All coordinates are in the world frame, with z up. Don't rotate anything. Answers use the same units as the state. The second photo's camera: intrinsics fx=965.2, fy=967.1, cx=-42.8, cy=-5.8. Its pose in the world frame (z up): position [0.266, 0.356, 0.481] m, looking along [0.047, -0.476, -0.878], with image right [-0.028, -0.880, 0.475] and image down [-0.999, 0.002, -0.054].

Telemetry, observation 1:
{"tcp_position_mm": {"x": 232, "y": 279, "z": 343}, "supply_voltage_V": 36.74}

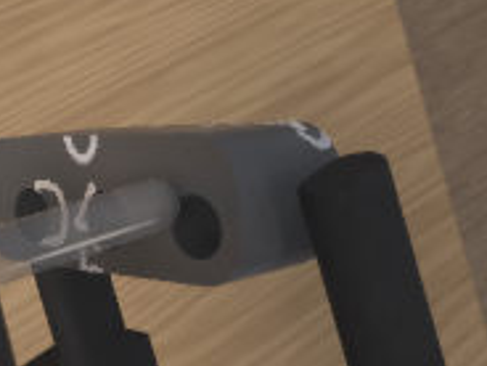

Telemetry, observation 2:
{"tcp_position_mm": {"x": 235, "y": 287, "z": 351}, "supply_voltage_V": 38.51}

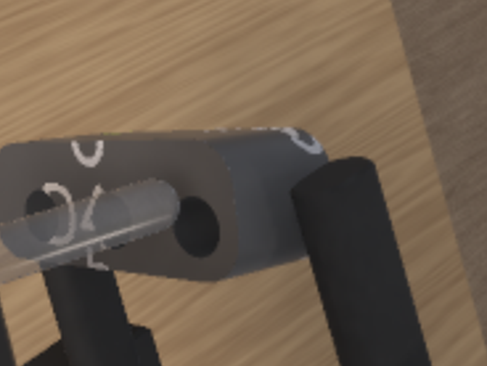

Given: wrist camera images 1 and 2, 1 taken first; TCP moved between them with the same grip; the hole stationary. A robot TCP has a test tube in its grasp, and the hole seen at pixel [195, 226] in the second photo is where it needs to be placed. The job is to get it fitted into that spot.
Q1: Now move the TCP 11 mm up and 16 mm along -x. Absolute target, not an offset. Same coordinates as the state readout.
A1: {"x": 219, "y": 287, "z": 362}

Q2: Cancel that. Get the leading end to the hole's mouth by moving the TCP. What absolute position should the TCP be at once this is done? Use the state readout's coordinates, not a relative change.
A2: {"x": 229, "y": 278, "z": 346}

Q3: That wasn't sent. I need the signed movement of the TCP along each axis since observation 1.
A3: {"x": 3, "y": 8, "z": 8}
